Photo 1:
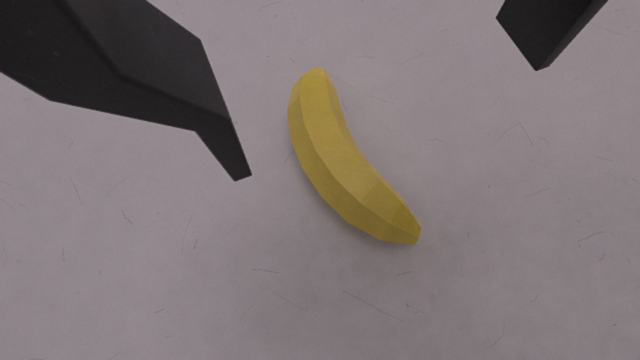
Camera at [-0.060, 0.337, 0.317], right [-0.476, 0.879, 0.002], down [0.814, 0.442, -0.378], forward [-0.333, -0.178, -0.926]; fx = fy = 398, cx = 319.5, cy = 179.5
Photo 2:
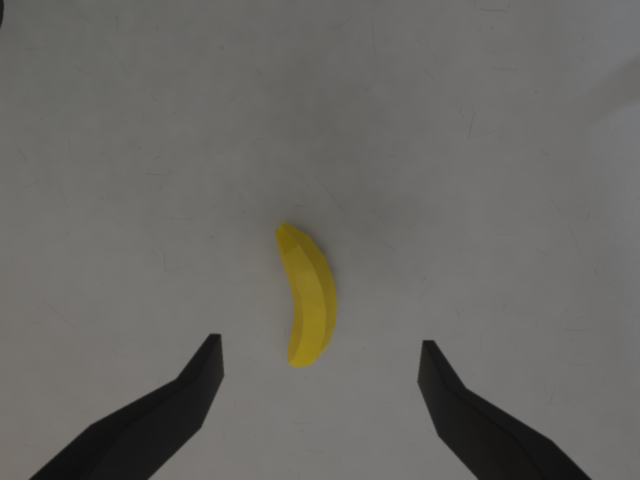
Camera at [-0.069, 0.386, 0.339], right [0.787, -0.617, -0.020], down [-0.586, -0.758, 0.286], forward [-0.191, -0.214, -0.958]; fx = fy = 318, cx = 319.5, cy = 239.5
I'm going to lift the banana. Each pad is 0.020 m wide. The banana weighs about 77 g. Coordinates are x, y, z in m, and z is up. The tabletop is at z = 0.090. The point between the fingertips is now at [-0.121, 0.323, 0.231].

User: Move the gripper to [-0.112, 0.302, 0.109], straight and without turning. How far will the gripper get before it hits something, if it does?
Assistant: About 0.114 m
